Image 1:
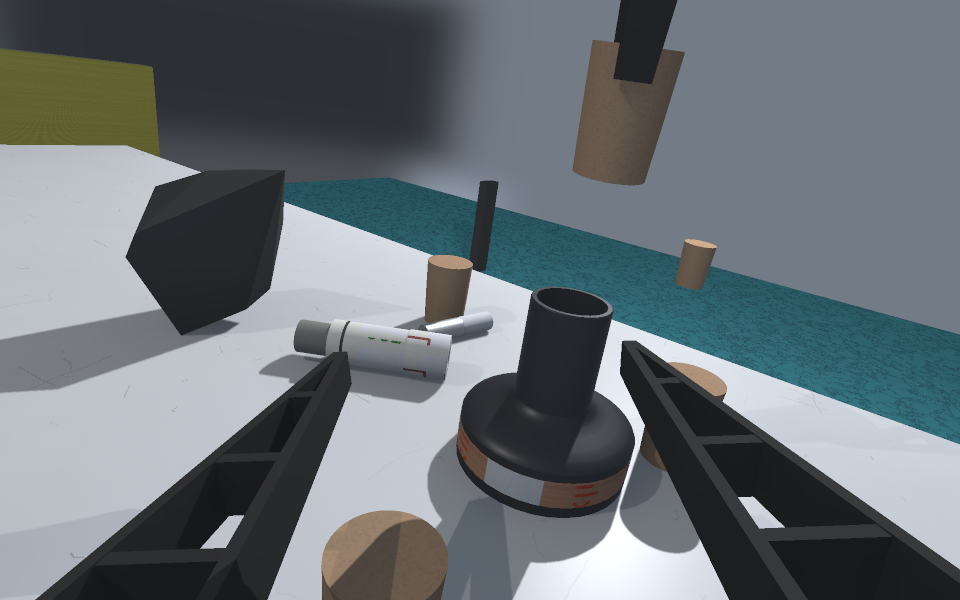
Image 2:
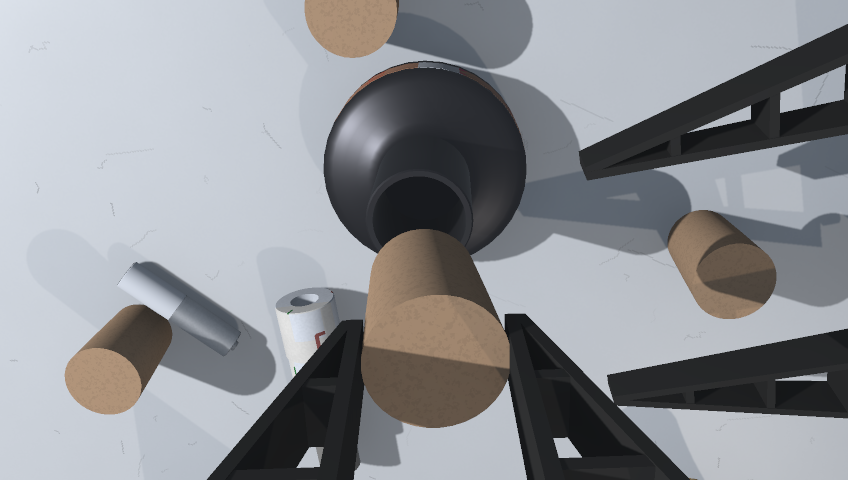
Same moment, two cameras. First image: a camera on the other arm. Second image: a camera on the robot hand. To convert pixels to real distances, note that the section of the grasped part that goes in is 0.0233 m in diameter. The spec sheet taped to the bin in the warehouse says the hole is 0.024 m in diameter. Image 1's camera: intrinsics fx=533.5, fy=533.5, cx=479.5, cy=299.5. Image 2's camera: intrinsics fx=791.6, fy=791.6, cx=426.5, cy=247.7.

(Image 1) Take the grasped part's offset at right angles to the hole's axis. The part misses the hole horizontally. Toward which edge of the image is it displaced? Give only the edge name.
right
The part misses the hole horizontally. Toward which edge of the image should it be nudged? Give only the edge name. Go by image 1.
left
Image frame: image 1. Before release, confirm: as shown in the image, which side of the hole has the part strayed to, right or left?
Right
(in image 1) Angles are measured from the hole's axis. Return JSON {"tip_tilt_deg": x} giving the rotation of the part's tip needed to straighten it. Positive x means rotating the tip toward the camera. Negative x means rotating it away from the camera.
{"tip_tilt_deg": 5}
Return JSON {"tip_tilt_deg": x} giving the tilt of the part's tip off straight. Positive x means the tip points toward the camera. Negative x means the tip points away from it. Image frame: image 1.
{"tip_tilt_deg": -5}
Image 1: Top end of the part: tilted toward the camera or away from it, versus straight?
Toward
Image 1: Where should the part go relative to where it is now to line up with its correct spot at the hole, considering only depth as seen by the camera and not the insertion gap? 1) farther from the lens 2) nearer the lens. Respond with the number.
1
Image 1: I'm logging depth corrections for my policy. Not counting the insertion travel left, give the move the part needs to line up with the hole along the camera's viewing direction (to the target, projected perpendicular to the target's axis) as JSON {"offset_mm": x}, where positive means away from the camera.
{"offset_mm": 2.2}
